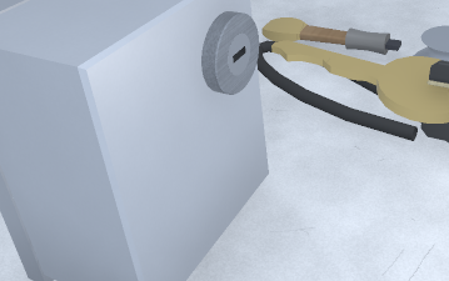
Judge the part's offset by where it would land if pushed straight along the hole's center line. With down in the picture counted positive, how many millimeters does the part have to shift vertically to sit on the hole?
4.0 mm
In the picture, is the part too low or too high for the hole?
It's too high in the picture.
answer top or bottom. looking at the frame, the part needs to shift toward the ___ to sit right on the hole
bottom
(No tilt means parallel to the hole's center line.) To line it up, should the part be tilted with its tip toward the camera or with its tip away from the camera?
Tilt it 3° with its tip away from the camera.
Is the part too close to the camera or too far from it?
Too close
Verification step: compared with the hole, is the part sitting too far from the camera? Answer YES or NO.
NO
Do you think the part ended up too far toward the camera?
Yes
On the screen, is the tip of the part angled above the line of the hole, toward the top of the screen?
Yes
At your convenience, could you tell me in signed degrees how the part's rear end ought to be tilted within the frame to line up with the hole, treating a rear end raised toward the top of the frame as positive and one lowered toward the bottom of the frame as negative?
+5°
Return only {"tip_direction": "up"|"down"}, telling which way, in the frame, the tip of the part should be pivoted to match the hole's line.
{"tip_direction": "down"}
